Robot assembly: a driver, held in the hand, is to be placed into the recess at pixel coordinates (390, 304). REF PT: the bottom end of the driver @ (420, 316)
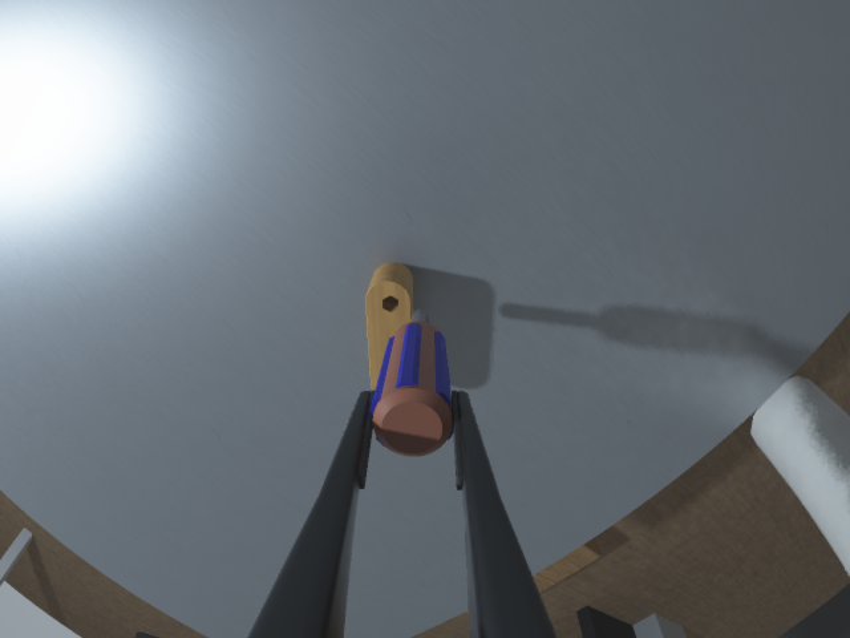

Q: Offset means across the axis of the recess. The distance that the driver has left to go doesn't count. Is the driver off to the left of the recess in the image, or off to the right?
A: It's off to the right.
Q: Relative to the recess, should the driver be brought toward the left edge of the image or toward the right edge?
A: It should be brought toward the left edge.
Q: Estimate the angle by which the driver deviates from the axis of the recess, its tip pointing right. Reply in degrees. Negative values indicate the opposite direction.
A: 1
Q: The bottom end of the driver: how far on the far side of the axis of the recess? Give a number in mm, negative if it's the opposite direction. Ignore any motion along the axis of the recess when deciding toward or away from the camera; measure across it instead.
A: 4.9
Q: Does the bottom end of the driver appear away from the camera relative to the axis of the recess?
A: Yes
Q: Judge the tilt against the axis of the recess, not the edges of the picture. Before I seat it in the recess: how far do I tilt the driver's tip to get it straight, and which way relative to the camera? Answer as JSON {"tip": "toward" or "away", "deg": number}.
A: {"tip": "toward", "deg": 7}
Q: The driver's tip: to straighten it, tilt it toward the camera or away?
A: Toward, by 7°.
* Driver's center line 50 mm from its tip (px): (417, 349)
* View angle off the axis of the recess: 23°
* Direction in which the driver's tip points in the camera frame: [0.00, -0.27, 0.96]
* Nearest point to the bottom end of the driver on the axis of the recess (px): (390, 304)
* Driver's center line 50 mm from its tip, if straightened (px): (418, 363)
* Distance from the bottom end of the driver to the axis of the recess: 17.1 mm
